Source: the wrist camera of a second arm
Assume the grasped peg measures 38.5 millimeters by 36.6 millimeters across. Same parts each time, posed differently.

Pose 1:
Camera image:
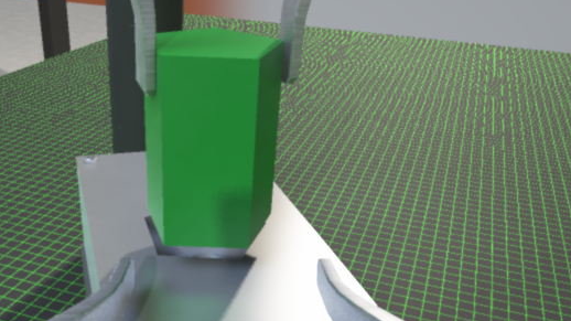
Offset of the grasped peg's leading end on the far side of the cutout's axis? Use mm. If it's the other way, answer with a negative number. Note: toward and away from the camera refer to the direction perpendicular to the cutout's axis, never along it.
-9.2
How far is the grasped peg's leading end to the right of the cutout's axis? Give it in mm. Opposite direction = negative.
+1.5
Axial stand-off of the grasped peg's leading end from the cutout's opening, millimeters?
8.4 mm

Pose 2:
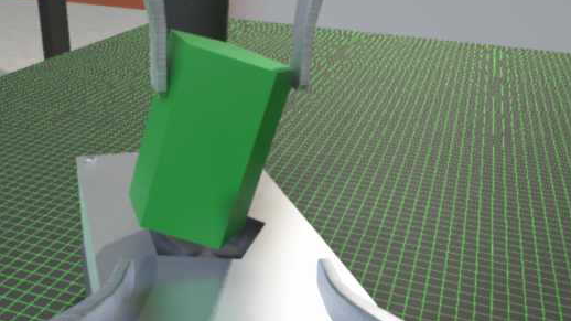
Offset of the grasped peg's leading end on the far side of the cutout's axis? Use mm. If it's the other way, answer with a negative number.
-3.3
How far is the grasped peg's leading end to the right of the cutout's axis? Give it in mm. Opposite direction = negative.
-6.0
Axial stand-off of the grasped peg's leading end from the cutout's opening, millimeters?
5.8 mm

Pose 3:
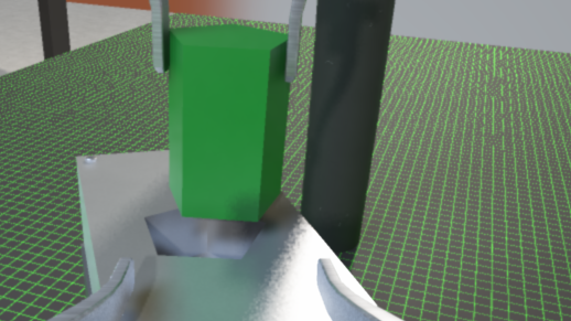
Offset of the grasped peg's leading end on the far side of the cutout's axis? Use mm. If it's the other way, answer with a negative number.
+12.6
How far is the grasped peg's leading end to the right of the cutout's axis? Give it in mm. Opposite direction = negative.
+6.2
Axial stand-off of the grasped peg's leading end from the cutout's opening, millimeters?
5.7 mm

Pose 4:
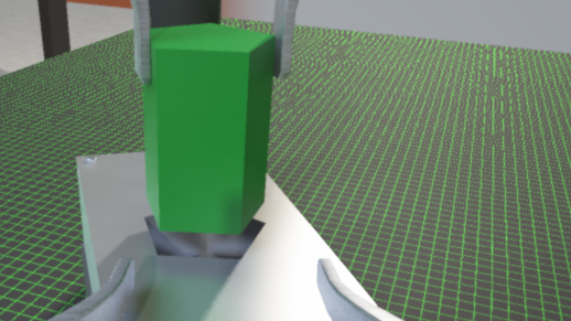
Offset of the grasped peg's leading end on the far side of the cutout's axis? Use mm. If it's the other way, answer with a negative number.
0.0
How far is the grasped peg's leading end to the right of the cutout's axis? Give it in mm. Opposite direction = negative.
0.0
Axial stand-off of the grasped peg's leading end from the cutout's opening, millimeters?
7.9 mm
